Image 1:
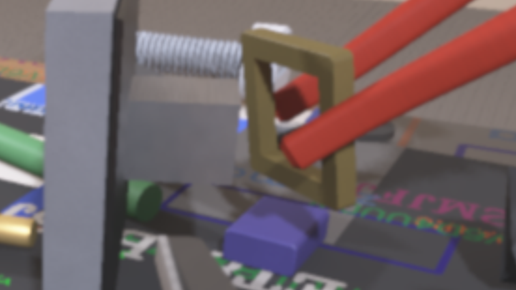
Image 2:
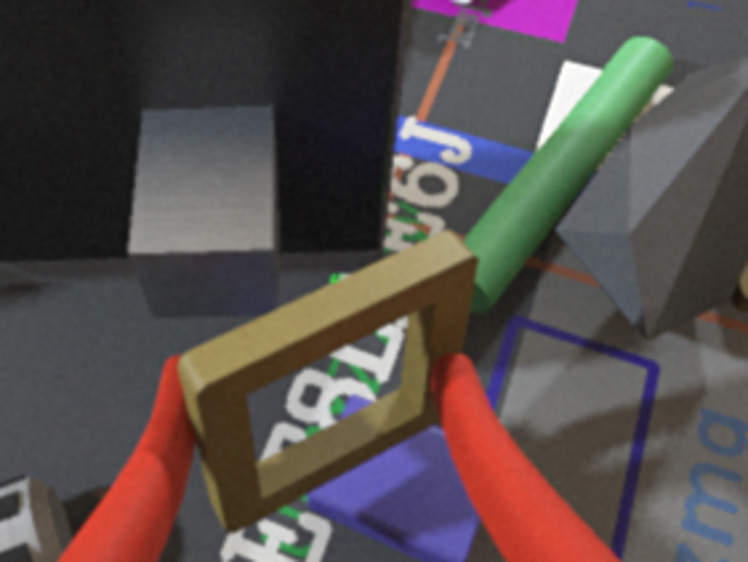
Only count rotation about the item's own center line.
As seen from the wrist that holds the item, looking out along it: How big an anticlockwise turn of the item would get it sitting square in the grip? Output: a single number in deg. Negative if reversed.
-3
